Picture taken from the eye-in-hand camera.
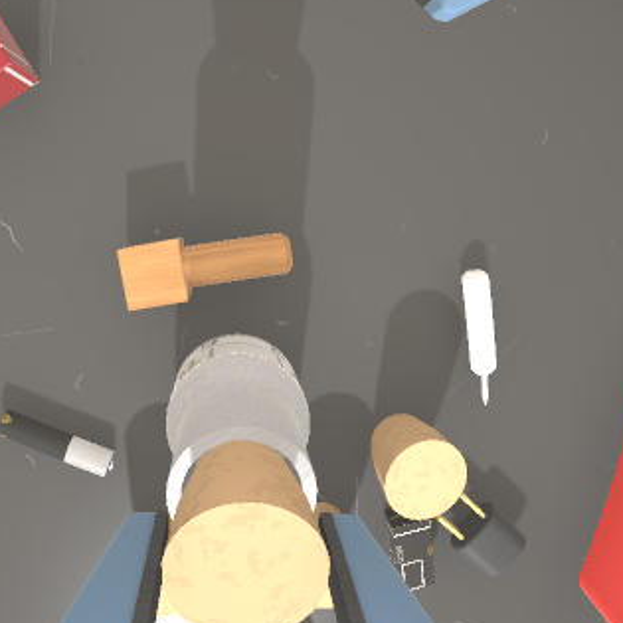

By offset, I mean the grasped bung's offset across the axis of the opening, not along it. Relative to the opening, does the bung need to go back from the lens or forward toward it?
Back from the lens, 3.9 mm.
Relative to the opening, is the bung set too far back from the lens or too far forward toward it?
Too far forward toward the lens, 3.9 mm.
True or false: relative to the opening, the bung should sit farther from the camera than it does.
True
